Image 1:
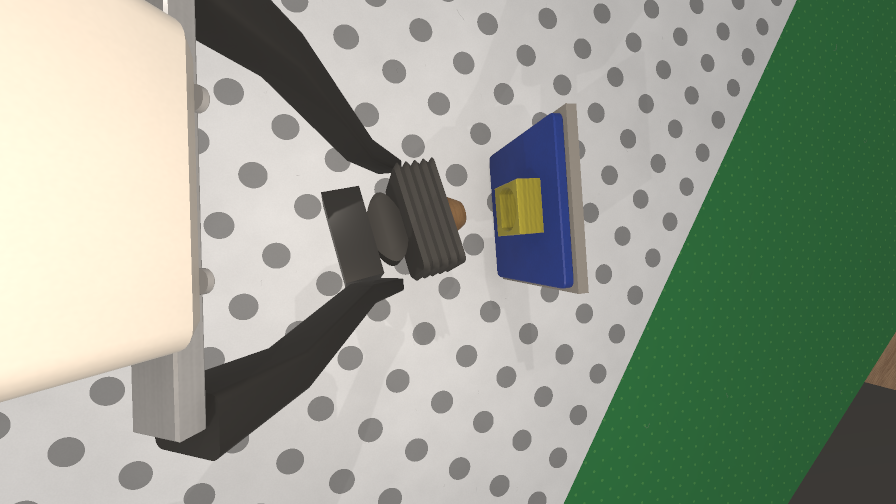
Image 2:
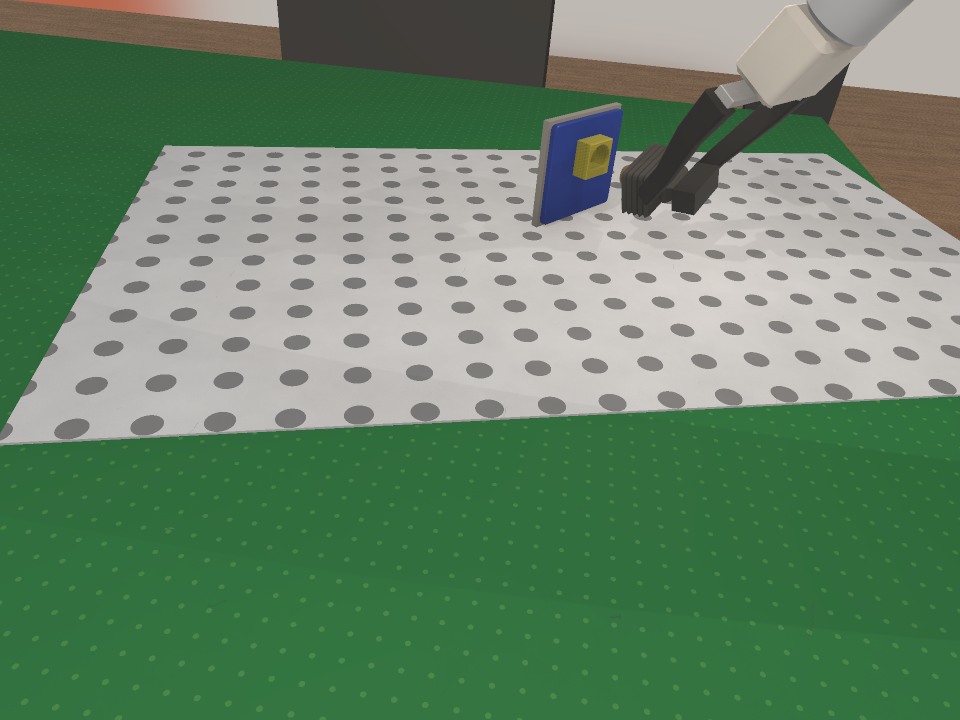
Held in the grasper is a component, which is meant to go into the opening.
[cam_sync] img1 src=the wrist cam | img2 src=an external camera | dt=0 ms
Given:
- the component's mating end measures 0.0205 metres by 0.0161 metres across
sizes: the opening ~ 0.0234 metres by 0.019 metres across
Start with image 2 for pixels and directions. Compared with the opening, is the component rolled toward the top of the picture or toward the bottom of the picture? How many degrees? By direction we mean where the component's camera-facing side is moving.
Down, 13°
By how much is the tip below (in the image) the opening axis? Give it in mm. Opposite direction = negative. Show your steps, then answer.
Tip at (623, 174), opening at (599, 159)
Gap along the axis ≈ 24.1 mm
Pushed straight in, it lands at (598, 165)
Its miss has a component of 5.6 px toward the bottom of the picture
Scale that way ≈ 1.36 px/mm
Offset = 5.6 / 1.36 = 4.1 mm
Answer: 4.1
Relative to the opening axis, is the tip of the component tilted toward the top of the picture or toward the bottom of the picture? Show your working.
Tip at (623, 174)
50 mm back along its center line: (686, 186)
If it were straight, that would be at (679, 196)
The difference has a component of 11.9 px toward the top of the picture
At about 1.47 px/mm, that's 11.9 / 1.47 = 8.1 mm
Its back end leans asin(8.1 / 50) = 9° that way, so its tip points toward the bottom of the picture
Answer: Down
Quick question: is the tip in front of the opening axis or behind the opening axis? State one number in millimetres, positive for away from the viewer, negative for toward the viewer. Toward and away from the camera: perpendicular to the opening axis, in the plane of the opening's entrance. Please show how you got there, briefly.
Image 2: tip at (623, 174), opening at (599, 159)
Image 1: tip at (460, 213), opening at (506, 209)
Let g be the gap along the axis, d the offset away from image 2's camera, and s the offset downward in image 2
s ≈ 4.1 mm
In image 2 it looks 21.2 mm out along the axis: 0.84 g + 0.54 d = 21.2
In image 1 it looks 0.6 mm across the axis (down is positive): 0.95 d - 0.3 s = 0.6
Solving: g = 24.0 mm, d = 1.9 mm
Answer: 1.9
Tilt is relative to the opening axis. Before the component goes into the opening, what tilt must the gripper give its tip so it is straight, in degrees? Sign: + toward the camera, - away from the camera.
-6°
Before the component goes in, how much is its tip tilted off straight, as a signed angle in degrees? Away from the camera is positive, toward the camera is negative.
-6°
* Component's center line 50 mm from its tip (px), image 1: (366, 234)
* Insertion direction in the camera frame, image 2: [-0.69, -0.46, 0.56]
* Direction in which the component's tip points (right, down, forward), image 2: [-0.80, -0.30, 0.51]
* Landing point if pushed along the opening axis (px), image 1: (502, 211)
